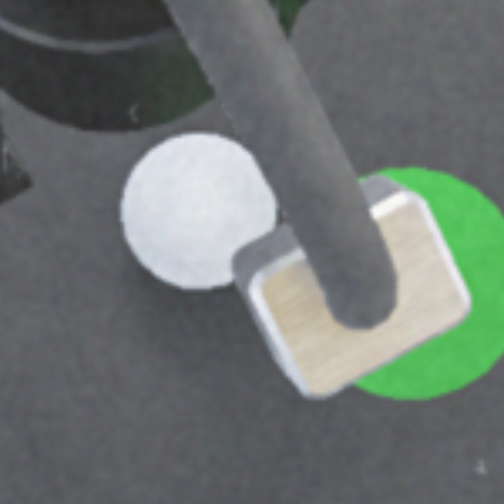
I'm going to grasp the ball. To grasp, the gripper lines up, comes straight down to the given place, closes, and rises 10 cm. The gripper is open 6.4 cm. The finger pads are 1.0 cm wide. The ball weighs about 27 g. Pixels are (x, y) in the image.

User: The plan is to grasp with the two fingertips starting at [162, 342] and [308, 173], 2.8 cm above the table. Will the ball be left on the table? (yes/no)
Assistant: yes
